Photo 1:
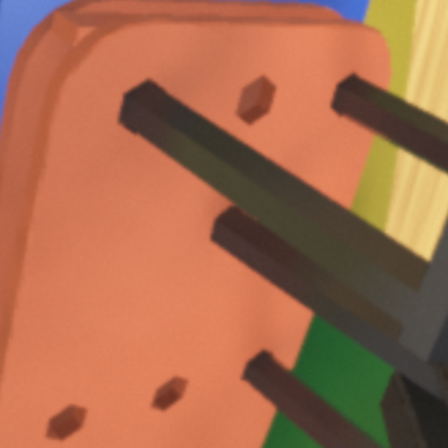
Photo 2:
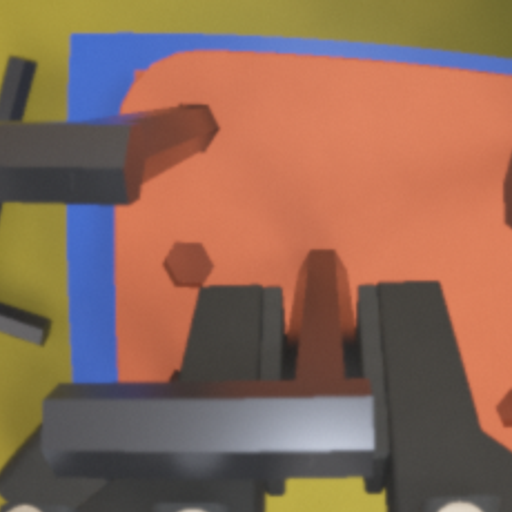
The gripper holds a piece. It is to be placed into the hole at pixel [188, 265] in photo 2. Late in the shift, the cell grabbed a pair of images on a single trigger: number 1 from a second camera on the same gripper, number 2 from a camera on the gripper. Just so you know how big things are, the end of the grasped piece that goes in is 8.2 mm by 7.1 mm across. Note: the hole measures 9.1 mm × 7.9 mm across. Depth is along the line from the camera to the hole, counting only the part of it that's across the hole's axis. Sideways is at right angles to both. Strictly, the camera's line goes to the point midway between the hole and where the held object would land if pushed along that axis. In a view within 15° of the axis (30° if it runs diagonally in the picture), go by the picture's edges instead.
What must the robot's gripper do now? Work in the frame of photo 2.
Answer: Swing the piece's back end 3° toward the bottom of the picture, pivoting on its tip. Roll it 5° clockwise, as seen from its back end. Shift the piece 23 mm left and 1 mm toward the top of the picture. Then push it straight in.
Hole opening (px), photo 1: (256, 100)
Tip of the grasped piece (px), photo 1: (225, 223)
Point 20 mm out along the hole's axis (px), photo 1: (346, 153)
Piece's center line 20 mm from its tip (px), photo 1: (310, 281)
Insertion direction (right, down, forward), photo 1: [-0.56, -0.35, 0.75]
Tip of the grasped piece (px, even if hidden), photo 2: (322, 269)
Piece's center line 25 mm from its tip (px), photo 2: (322, 307)
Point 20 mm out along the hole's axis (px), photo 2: (164, 298)
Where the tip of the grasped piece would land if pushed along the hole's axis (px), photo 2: (322, 269)
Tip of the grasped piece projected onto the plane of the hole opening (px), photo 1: (224, 223)
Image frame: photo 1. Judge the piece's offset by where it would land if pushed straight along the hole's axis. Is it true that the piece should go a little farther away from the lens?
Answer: No
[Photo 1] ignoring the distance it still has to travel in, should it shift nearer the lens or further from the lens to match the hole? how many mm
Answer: nearer the lens, 11 mm
